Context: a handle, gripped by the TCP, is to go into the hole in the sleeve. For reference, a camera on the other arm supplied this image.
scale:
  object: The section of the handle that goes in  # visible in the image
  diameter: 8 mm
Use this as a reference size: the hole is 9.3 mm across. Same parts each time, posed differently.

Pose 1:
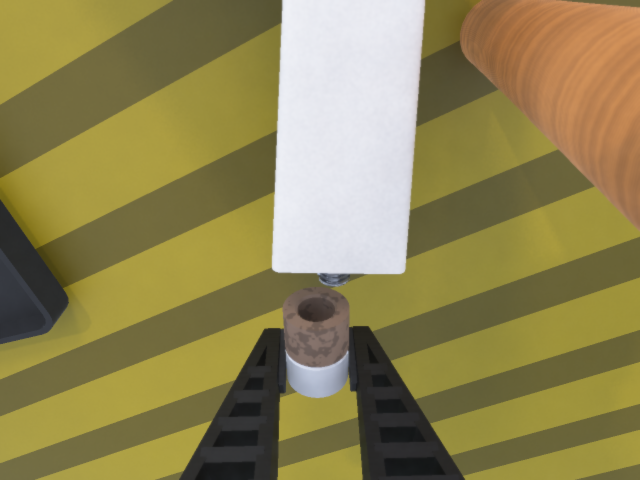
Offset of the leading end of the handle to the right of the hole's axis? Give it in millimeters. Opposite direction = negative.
+4
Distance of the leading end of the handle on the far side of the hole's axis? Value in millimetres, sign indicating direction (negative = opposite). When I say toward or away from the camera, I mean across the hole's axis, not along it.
+2
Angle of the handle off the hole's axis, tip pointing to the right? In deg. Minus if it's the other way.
-3
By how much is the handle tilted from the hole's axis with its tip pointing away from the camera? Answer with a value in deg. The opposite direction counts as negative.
-1
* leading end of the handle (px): [333, 277]
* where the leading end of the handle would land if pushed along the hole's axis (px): [333, 302]
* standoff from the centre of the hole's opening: 8 mm

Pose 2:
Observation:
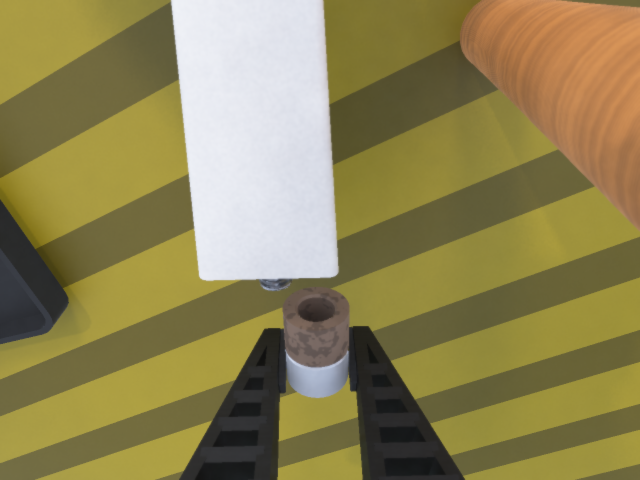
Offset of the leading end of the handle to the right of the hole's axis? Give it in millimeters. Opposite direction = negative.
-9
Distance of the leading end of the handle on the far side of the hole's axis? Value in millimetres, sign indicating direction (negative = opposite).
-1
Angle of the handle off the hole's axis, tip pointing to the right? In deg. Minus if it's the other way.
0
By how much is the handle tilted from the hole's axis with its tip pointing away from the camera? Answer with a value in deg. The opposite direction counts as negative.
0
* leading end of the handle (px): [275, 281]
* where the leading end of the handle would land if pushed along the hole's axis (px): [278, 313]
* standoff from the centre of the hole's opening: 10 mm

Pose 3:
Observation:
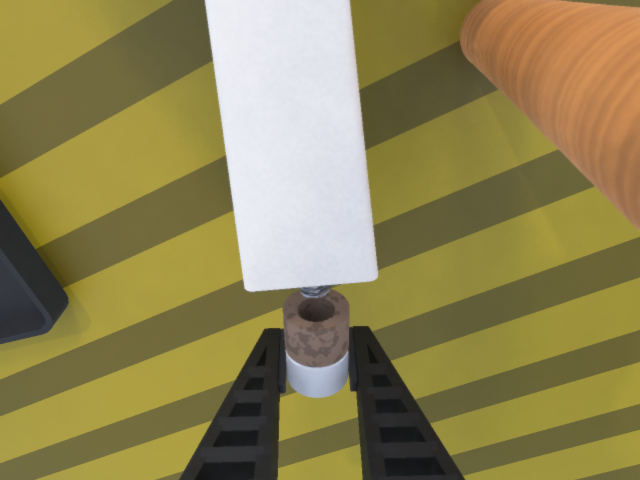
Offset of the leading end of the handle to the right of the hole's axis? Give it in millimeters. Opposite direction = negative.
0
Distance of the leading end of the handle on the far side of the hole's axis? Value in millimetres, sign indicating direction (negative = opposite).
0
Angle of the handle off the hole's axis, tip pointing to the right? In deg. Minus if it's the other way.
+4
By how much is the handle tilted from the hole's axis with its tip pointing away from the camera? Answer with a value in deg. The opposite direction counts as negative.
-1
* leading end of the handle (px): [315, 288]
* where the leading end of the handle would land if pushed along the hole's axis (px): [315, 307]
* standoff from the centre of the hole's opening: 6 mm

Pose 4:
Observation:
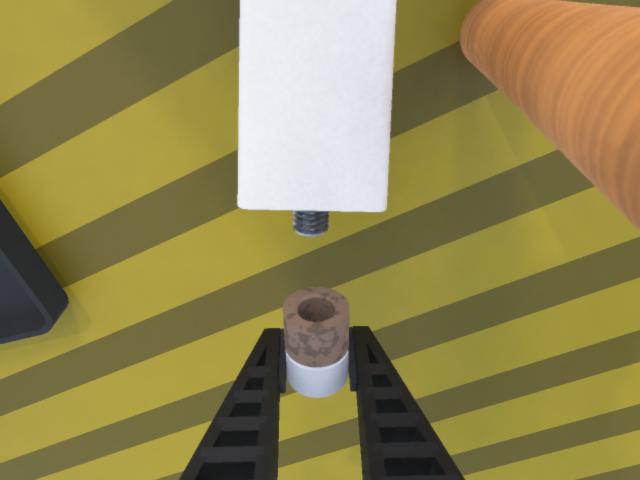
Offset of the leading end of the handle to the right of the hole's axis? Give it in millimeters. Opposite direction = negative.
-1
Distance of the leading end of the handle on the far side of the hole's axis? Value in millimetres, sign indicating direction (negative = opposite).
-1
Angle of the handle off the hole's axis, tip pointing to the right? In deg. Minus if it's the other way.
-3
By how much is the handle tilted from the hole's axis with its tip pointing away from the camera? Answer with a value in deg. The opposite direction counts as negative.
-3
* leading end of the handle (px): [310, 229]
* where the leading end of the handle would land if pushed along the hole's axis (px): [312, 310]
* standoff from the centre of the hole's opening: 23 mm

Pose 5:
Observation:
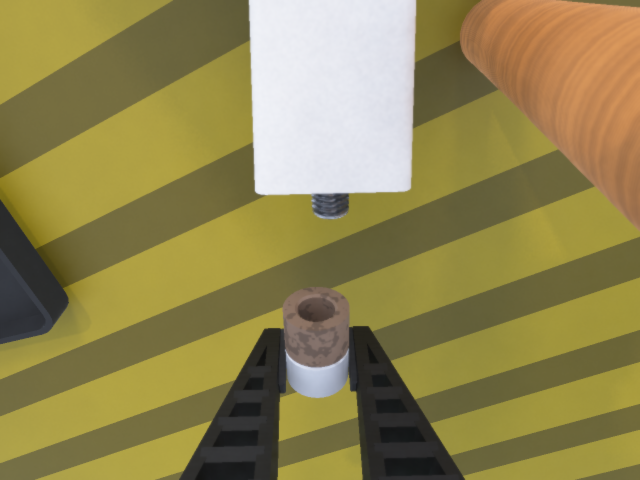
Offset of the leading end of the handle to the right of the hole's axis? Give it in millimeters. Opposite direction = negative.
+4
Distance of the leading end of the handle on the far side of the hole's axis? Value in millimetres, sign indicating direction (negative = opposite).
-2
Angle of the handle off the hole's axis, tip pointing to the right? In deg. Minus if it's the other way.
0
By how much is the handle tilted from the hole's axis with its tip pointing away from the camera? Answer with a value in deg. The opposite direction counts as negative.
0
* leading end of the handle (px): [330, 210]
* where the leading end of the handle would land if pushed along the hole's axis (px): [330, 313]
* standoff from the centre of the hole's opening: 28 mm

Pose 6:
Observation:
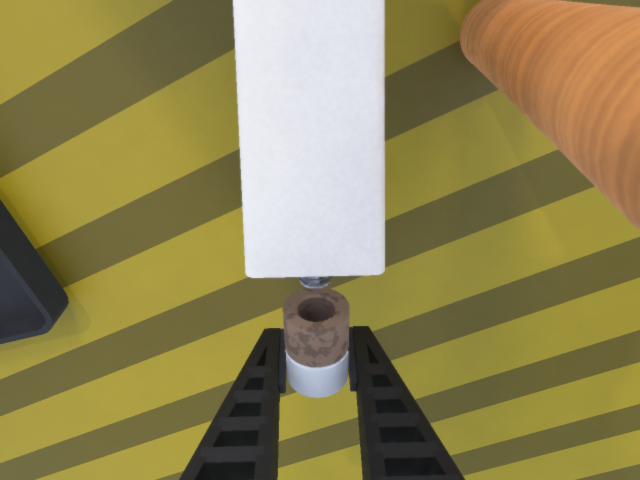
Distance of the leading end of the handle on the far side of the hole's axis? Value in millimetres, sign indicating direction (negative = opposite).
-2
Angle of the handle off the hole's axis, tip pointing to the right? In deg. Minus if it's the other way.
0
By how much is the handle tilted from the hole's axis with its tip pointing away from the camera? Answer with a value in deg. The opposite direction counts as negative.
0
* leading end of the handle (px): [315, 279]
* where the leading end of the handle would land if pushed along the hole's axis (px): [316, 312]
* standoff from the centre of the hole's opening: 10 mm
